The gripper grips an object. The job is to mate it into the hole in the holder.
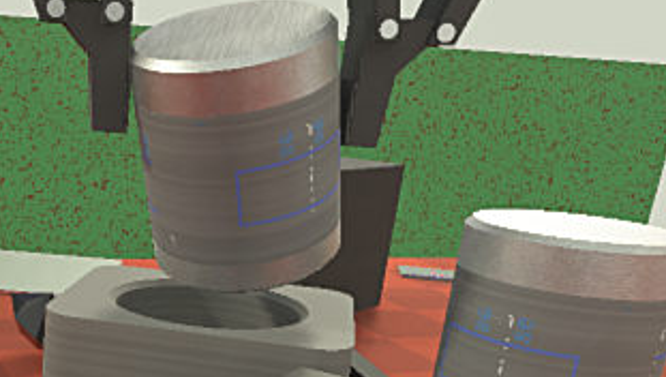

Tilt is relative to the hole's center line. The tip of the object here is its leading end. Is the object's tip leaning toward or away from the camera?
It's leaning away from the camera.
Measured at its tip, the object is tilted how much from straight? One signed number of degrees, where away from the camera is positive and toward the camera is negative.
+18°
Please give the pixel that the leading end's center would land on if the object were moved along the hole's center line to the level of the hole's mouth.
[240, 300]
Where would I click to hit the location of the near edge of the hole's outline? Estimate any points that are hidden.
[203, 325]
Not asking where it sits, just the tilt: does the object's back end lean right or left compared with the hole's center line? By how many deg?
Left, 11°
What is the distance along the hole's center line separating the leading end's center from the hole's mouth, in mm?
15.5 mm
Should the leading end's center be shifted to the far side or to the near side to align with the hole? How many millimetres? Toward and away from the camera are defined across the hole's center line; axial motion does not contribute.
Can't tell exactly from this view: probably between 16.0 mm to the near side and 4.0 mm to the near side. A closer look or another angle would help.
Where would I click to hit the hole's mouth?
[207, 301]
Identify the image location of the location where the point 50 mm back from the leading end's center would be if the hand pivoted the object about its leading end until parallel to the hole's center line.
[268, 74]
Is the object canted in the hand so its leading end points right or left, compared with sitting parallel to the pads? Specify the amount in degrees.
Right, 14°
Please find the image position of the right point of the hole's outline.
[302, 311]
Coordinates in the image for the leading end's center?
[246, 250]
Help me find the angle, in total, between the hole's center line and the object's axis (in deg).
20°
